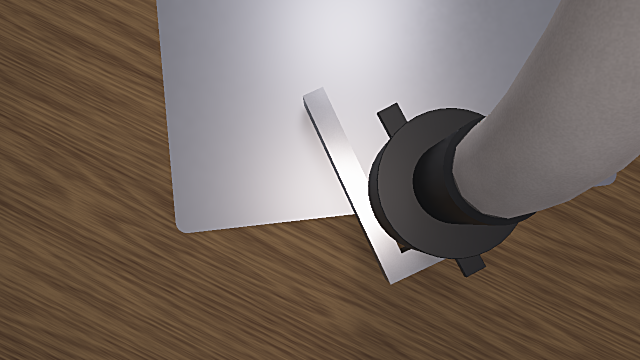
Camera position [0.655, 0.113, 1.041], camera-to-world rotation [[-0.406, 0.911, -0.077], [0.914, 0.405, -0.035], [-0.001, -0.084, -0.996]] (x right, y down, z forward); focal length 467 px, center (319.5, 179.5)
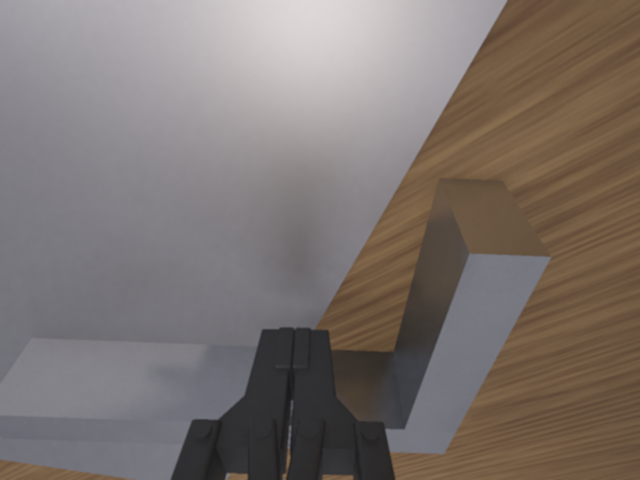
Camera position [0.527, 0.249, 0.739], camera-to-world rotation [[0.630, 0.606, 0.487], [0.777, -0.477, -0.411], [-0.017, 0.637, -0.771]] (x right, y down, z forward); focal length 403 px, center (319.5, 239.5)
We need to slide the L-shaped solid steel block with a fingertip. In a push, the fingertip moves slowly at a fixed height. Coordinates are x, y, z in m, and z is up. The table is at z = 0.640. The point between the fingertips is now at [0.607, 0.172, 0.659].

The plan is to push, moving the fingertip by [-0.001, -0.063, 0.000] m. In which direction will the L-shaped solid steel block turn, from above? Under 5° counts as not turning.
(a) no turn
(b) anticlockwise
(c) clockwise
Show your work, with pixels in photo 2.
The push goes from [296, 344] to [173, 403].
In photo 2, it goes mostly left.
The center of mass is at [292, 372]. Projected to the push's height, it's at [292, 379].
The push's line passes above the center of mass.
Pushing left, above the center of mass, turns it counterclockwise.
Answer: b
